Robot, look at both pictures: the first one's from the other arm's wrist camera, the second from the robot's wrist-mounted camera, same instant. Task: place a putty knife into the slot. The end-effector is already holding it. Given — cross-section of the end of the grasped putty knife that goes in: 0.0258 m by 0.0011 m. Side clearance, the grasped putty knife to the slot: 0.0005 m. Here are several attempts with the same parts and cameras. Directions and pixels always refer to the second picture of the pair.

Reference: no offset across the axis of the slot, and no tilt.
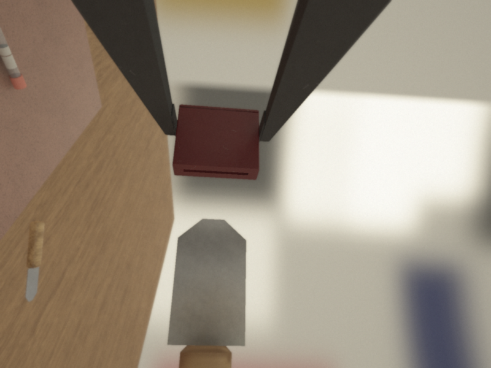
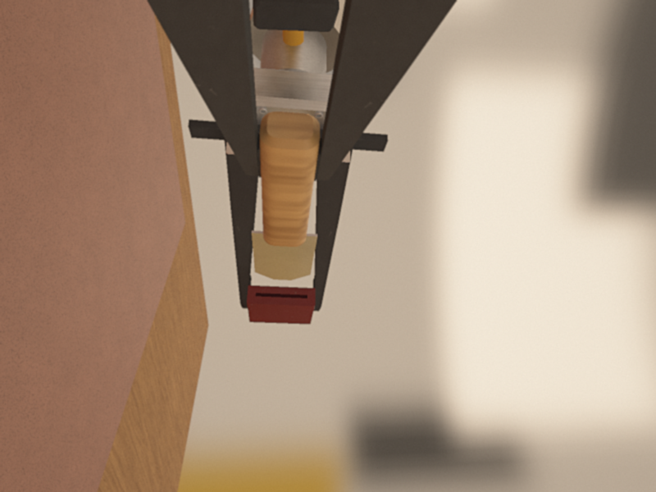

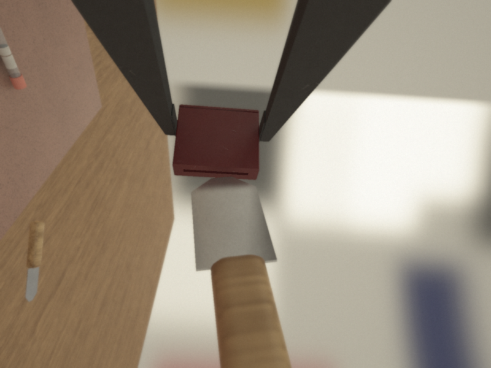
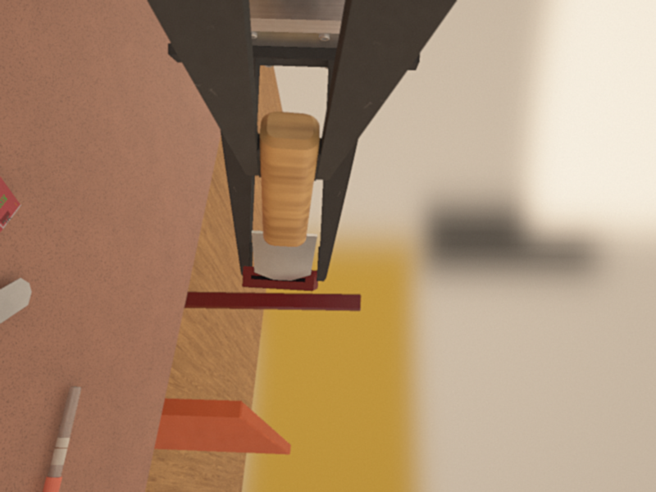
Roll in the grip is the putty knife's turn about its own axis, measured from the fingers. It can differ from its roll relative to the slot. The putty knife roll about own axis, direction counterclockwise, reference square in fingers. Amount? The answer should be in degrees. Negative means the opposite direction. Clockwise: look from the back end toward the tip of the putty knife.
0
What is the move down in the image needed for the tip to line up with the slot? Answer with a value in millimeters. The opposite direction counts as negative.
-0.3
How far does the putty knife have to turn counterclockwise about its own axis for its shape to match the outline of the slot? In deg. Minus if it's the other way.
-2
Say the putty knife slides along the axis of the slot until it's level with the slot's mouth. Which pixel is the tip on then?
(283,279)
